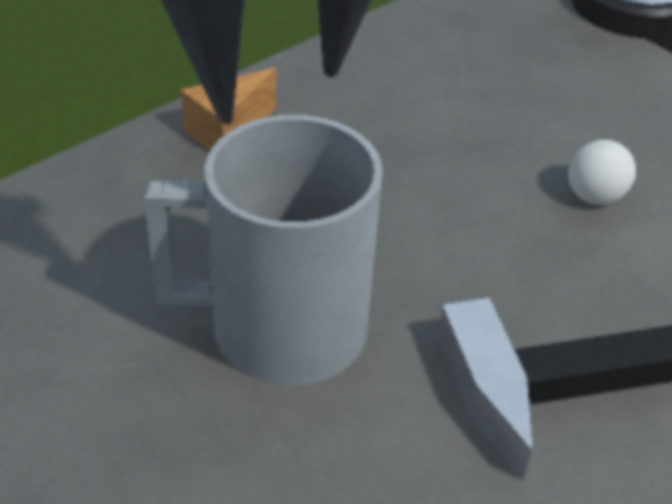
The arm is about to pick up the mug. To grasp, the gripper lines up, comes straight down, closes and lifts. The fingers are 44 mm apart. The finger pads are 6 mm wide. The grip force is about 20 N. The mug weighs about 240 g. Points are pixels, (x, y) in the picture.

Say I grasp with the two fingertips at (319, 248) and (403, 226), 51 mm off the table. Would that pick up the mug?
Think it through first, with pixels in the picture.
Way in: clear.
The fingers overlap it by 51 mm from their tips.
Width at the pads: 5 mm
Once gripped, the pads press on it about 5° from head-on.
Weight: about 240 g
Center of mass: (278, 263), 43 mm horizontally from the middle of where it's gripped
The pads can hold that.
Answer: Yes
